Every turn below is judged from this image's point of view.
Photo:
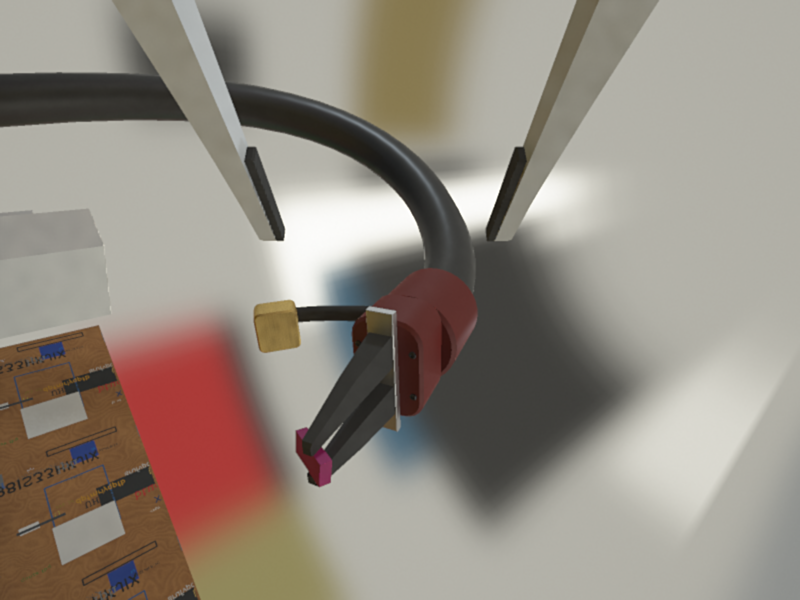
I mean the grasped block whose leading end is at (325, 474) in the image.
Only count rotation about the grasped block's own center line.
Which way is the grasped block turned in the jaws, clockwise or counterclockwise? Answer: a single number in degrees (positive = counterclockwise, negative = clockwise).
-9
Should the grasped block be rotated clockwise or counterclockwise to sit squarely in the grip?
Counterclockwise
